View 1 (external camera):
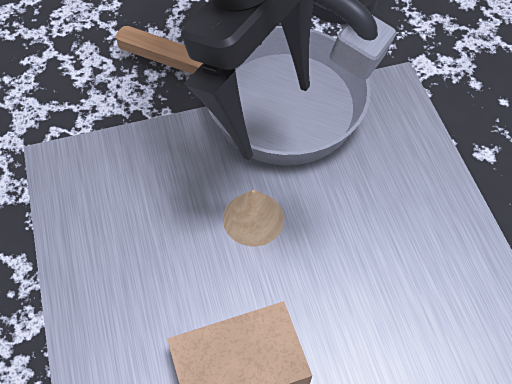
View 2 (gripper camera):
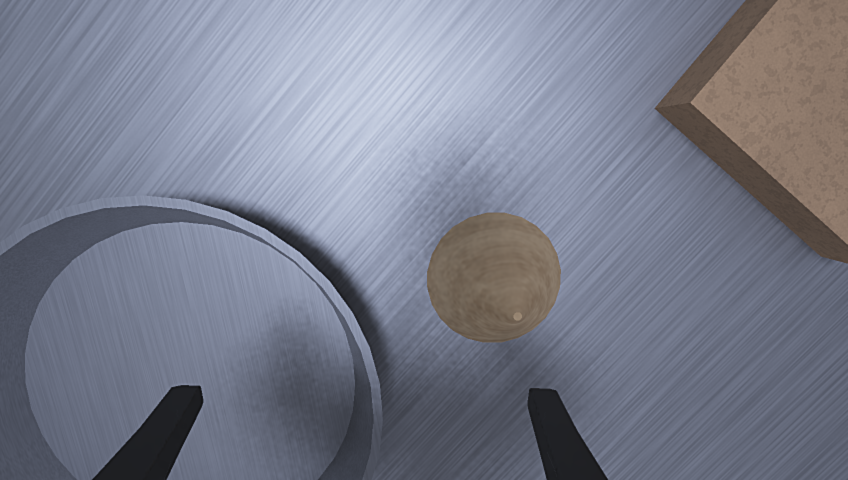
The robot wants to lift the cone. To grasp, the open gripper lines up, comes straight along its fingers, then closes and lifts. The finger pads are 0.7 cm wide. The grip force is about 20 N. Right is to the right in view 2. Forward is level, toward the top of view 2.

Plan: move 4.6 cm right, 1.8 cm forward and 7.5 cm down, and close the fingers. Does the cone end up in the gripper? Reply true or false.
false

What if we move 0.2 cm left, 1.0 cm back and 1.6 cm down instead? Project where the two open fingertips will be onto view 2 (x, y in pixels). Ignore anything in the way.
(218, 401) and (506, 403)

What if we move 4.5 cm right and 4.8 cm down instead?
(390, 326) and (626, 329)

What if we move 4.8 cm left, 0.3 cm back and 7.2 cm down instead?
(150, 315) and (364, 317)

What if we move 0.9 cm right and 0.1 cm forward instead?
(237, 391) and (562, 393)
